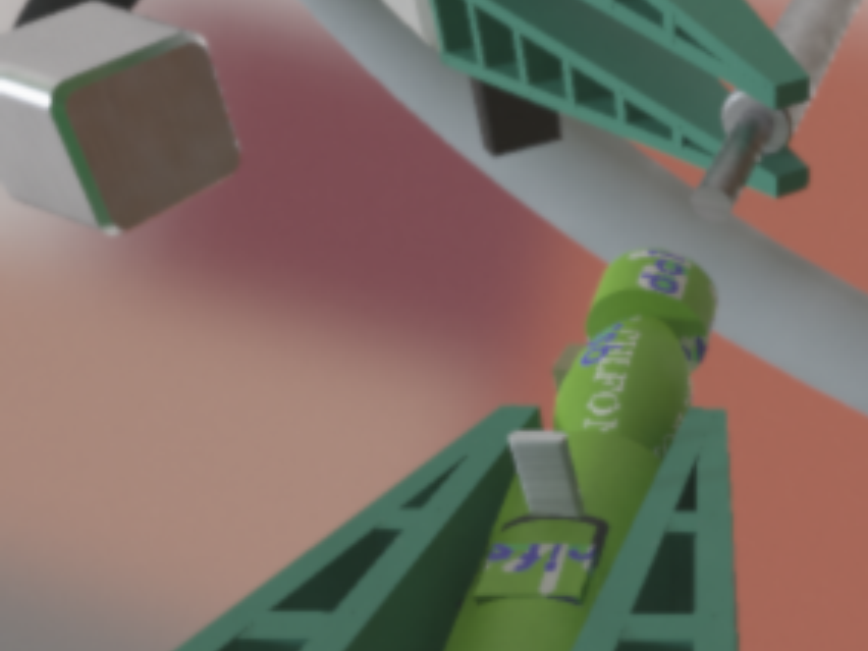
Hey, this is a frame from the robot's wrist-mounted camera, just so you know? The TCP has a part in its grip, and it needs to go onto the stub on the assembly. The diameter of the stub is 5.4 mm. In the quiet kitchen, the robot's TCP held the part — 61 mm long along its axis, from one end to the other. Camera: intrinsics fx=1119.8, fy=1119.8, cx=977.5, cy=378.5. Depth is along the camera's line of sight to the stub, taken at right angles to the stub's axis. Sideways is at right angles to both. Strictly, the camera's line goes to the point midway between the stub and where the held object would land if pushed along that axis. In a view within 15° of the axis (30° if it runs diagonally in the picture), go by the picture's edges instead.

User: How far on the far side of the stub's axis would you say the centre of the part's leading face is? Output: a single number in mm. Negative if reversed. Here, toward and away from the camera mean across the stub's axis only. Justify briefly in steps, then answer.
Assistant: Leading end at (660, 295), stub at (711, 204)
Gap along the axis ≈ 17.1 mm
Pushed straight on, it lands at (703, 220)
Its miss has a component of 17.9 px to the far side
Scale that way ≈ 6.09 px/mm
Offset = 17.9 / 6.09 = 2.9 mm
Final answer: 2.9
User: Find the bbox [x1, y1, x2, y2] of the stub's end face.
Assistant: [691, 186, 731, 222]
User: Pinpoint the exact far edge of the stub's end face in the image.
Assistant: (703, 218)
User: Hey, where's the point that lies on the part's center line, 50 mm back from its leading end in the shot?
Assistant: (553, 633)
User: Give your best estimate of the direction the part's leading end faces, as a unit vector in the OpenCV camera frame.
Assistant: [-0.03, -0.64, 0.77]
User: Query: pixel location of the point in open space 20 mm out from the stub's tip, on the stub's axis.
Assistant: (661, 292)
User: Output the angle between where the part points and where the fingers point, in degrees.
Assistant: 11°
